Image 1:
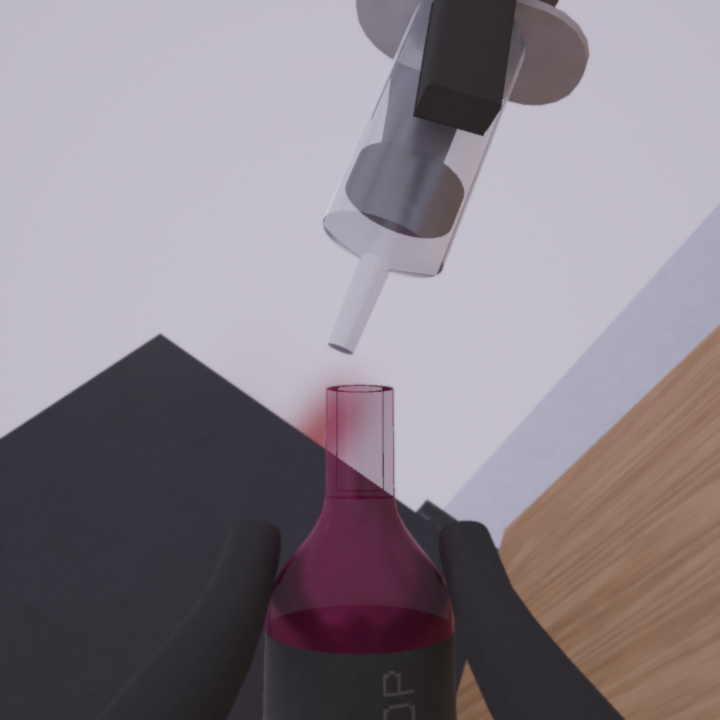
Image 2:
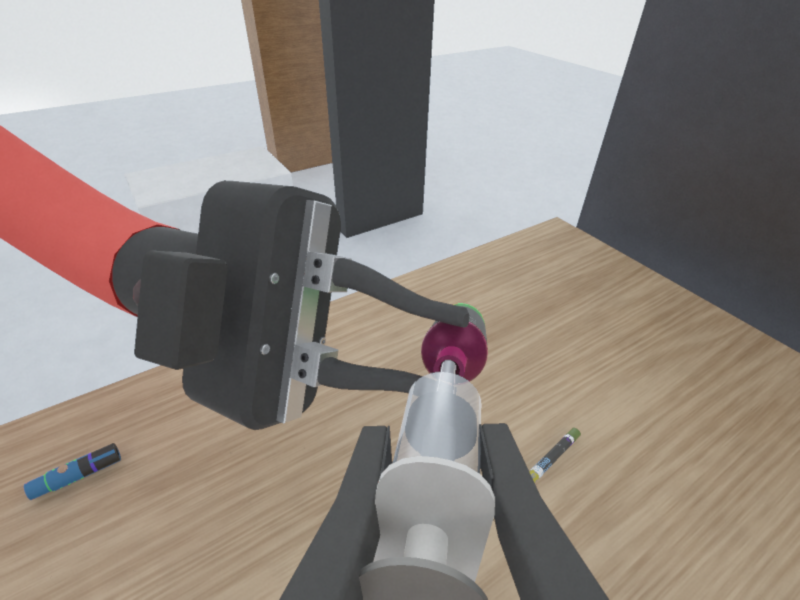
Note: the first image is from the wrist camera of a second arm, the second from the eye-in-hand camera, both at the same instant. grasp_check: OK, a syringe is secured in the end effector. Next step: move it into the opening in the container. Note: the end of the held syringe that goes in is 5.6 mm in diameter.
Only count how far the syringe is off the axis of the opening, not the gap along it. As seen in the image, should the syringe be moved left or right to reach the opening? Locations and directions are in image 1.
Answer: Right
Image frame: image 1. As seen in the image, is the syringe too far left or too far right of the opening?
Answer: Too far left
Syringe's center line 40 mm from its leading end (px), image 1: [424, 145]
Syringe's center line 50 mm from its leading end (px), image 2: [434, 483]
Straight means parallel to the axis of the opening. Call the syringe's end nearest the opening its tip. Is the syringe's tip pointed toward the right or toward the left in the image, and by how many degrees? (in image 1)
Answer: Toward the left, 21.5°
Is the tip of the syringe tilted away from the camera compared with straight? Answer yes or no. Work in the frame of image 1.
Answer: no
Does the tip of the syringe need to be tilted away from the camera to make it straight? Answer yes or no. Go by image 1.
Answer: yes
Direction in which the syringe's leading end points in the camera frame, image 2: [0.17, -0.44, 0.88]
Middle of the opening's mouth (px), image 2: [449, 370]
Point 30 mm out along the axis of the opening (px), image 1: [359, 214]
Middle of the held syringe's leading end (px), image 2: [448, 365]
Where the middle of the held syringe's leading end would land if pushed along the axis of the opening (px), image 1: [340, 388]
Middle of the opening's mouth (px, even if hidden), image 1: [359, 388]
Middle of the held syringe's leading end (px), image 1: [340, 348]
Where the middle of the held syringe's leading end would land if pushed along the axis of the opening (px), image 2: [449, 361]
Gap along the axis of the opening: 0.007 m
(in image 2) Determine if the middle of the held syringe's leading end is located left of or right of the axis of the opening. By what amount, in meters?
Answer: 0.000 m
